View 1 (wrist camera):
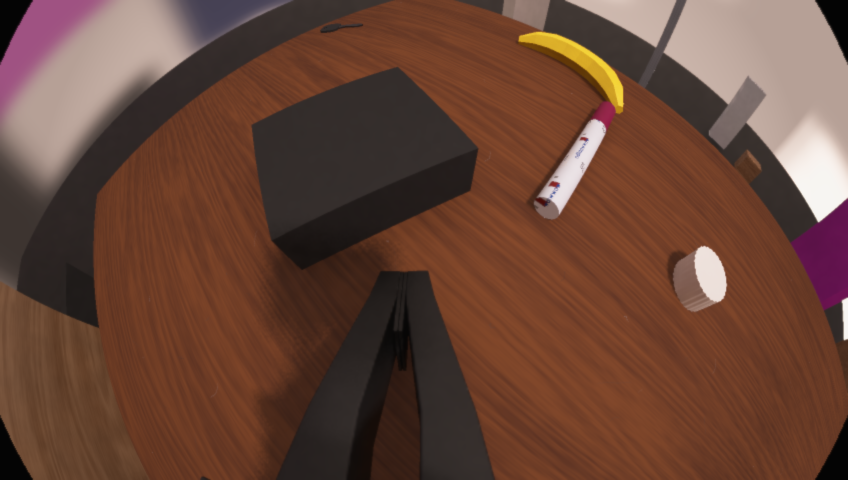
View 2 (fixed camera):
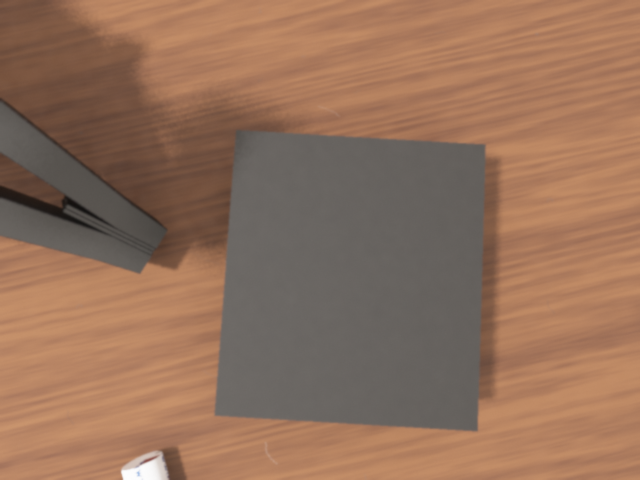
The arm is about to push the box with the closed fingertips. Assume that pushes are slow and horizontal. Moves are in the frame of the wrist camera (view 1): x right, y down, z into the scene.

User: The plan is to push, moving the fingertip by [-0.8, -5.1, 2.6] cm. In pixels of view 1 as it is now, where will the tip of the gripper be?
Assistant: [394, 189]

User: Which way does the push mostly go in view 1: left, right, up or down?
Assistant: up

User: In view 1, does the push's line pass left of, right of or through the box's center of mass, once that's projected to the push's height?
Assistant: Right of it

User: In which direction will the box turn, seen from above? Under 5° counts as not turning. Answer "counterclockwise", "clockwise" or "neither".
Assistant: counterclockwise
